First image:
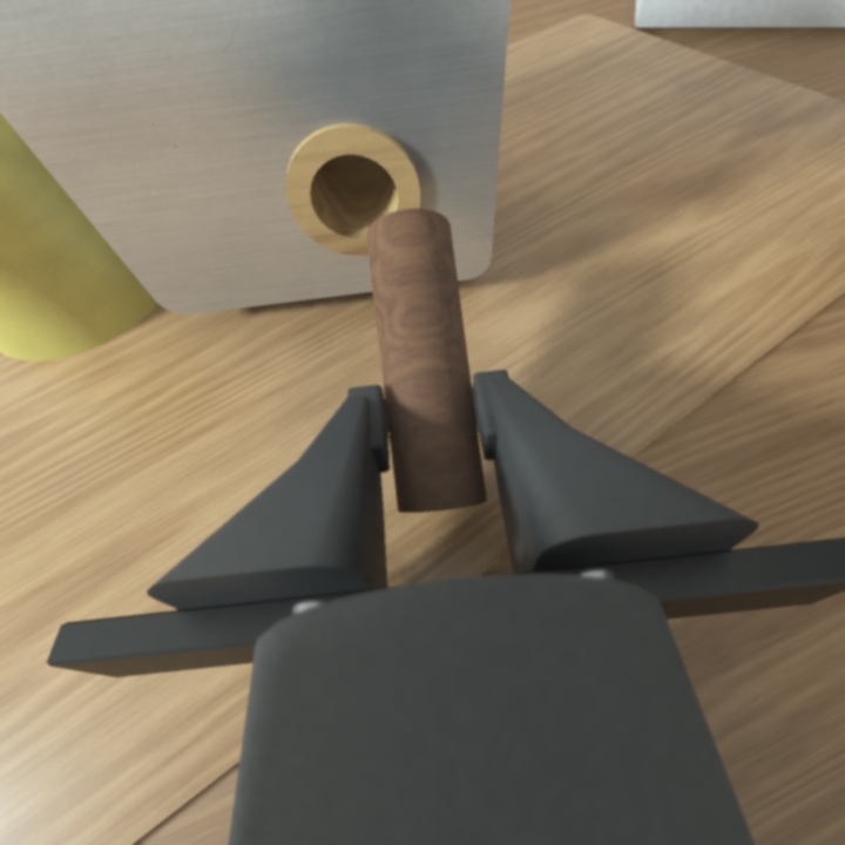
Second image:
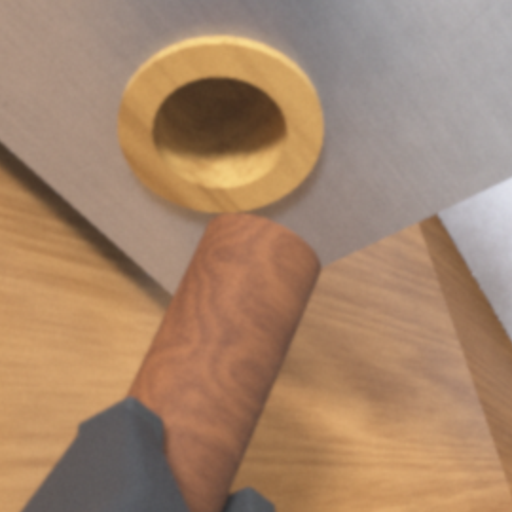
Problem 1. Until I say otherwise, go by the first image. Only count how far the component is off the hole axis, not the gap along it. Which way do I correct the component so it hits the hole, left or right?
left

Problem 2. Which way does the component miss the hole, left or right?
right

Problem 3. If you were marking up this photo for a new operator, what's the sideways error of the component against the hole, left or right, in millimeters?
Right, 12.8 mm

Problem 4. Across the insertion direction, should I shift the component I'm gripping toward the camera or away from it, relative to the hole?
I should shift it away from the camera.

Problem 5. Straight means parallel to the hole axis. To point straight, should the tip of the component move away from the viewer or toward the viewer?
away

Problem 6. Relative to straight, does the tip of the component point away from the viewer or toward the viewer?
toward

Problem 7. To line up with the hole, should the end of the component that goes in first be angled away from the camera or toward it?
away

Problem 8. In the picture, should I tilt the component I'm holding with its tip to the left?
No

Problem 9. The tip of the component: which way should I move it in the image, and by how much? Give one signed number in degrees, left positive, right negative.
-3°

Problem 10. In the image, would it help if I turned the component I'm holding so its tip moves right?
Yes
